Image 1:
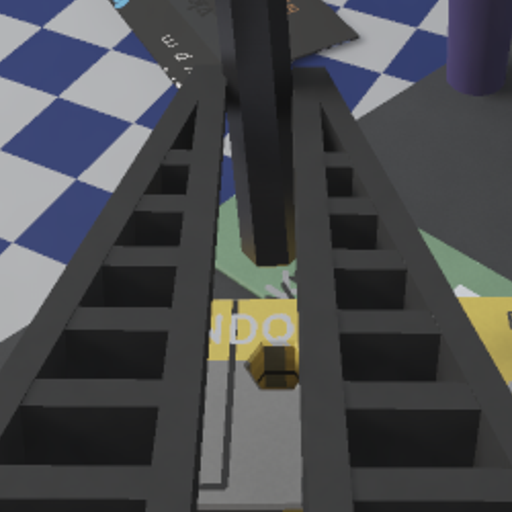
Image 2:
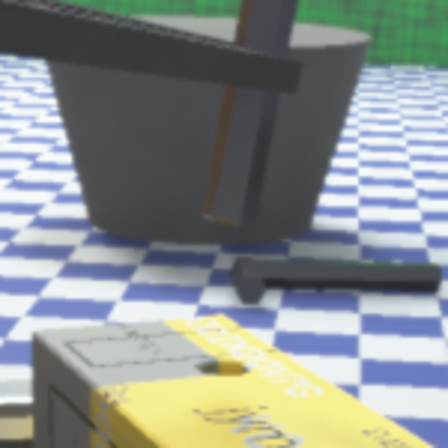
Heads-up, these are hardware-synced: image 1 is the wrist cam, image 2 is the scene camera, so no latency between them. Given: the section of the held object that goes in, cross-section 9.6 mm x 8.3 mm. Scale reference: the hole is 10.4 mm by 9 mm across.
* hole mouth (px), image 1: (278,365)
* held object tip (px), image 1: (273,252)
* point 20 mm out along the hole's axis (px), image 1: (274,281)
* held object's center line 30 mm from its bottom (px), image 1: (257,73)
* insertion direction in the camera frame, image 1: [0.01, 0.79, 0.61]
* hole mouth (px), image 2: (224,367)
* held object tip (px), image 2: (227,222)
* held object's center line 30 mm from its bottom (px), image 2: (260,48)
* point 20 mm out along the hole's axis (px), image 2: (228,259)
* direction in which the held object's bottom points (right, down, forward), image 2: [-0.19, 0.96, 0.23]
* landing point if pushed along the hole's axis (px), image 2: (223,368)
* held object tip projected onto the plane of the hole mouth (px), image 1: (278,366)

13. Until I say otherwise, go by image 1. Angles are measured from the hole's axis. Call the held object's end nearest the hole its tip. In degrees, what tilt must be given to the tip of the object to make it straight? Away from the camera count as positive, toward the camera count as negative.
+11°

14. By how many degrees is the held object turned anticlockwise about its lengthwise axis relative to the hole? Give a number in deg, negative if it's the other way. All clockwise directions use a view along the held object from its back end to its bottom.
1

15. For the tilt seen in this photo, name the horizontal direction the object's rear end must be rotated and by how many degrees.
Right, 2°

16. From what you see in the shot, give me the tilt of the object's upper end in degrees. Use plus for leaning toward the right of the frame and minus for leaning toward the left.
-2°

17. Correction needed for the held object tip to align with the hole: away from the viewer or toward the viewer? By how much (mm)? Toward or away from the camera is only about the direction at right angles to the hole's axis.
away, 0.3 mm

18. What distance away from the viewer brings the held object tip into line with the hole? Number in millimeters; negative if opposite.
0.3

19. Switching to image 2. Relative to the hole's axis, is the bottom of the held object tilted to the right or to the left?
left

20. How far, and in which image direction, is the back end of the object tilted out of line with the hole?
9° to the right
